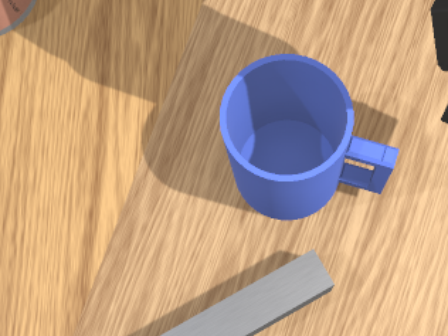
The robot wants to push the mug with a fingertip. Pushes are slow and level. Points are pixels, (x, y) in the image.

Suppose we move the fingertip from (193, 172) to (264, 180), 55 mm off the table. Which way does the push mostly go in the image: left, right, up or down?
right

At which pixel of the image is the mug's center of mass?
(296, 151)

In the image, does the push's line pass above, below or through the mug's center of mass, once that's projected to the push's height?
Below it

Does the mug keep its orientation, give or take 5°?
No
